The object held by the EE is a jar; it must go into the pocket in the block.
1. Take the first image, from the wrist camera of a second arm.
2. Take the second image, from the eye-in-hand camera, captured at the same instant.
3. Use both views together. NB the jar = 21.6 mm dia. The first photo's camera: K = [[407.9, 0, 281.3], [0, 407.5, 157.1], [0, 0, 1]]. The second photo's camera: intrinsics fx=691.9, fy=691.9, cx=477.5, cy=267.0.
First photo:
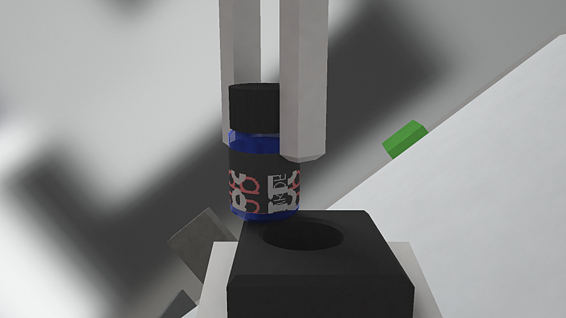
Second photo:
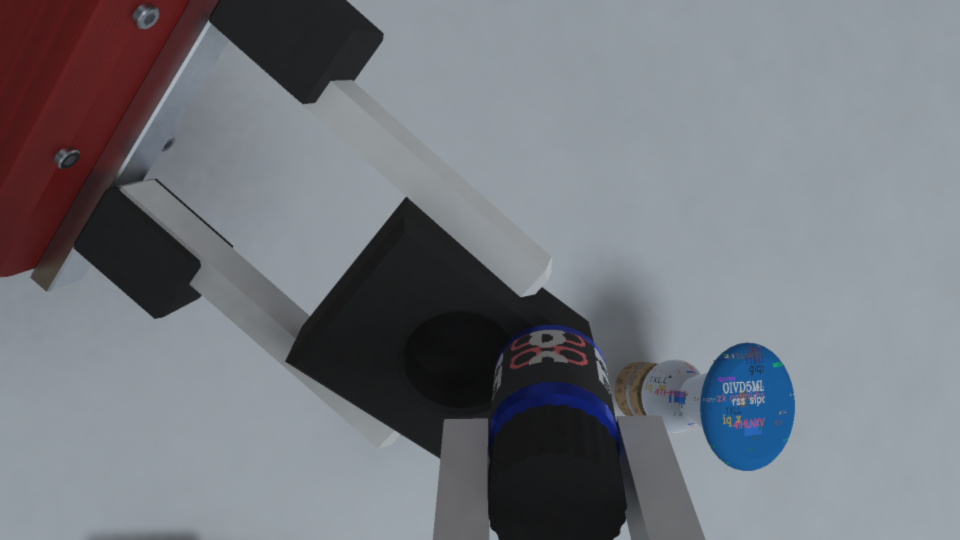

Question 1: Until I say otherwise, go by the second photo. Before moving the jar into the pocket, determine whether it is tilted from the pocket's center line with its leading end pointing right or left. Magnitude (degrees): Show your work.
Leading end at (550, 368)
30 mm back along its center line: (554, 468)
If it were straight, that would be at (565, 474)
The difference has a component of 11.2 px left
At about 6.34 px/mm, that's 11.2 / 6.34 = 1.8 mm
Its rear end leans asin(1.8 / 30) = 3° that way, so its leading end points right
Final answer: right, 3°
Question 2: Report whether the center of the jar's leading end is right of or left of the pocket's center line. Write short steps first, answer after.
Leading end at (550, 368), pocket at (459, 364)
Gap along the axis ≈ 1.2 mm
Pushed straight in, it lands at (549, 365)
Its miss has a component of 90.1 px right
Scale that way ≈ 5.02 px/mm
Offset = 90.1 / 5.02 = 17.9 mm
Final answer: right
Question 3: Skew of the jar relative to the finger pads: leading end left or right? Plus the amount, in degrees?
right, 3°
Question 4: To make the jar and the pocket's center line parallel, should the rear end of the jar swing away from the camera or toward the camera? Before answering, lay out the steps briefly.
If it were straight, the jar would be seen about 34° from end-on
It's seen about 31° from end-on
Its rear end leans 34 - 31 = 3° toward the camera, so its leading end points away from the camera
Final answer: away
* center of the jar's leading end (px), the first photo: (264, 211)
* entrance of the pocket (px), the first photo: (302, 231)
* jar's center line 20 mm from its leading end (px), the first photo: (264, 150)
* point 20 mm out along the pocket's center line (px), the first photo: (303, 162)
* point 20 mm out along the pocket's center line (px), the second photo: (455, 429)
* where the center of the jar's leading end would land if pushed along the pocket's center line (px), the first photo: (265, 215)
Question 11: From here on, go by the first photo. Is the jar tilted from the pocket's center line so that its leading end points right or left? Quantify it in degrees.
0°
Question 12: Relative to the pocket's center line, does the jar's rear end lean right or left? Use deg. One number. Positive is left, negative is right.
0
